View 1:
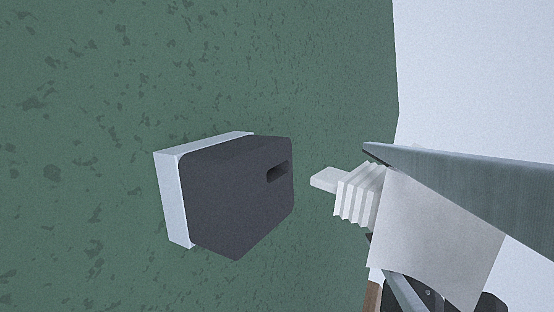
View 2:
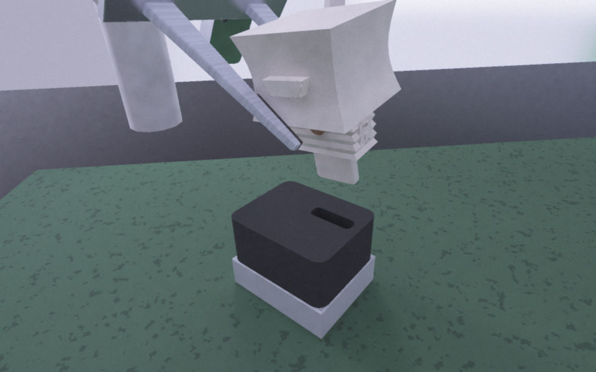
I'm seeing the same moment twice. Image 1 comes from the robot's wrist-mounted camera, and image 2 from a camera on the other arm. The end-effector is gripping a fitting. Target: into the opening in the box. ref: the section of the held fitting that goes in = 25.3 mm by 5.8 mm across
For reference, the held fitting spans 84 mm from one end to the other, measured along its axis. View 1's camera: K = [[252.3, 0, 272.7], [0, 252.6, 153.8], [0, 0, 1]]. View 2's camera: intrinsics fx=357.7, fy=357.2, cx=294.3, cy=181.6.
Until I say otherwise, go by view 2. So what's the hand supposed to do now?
Tilt the fitting's rear end 9° right and 3° farther from the camera, pivoting on its leading end. Shift the fitting 2.8 mm left and 1.7 mm farther from the camera. Then slide it straight in.
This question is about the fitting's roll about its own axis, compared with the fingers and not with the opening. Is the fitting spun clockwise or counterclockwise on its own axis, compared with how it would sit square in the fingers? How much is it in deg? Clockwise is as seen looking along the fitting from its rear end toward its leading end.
Clockwise, 1°
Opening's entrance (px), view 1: (278, 171)
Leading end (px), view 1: (319, 175)
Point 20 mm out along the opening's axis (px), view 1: (305, 175)
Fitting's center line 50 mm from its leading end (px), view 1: (406, 203)
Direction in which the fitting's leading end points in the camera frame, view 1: [-0.78, -0.24, 0.58]
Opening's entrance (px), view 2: (332, 217)
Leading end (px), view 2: (338, 177)
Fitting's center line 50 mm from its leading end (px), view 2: (324, 92)
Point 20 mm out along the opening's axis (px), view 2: (332, 189)
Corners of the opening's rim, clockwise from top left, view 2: (308, 213), (317, 206), (356, 222), (348, 230)
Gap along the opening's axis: 28.5 mm
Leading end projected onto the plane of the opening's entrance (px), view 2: (336, 219)
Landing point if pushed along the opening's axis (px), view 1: (280, 169)
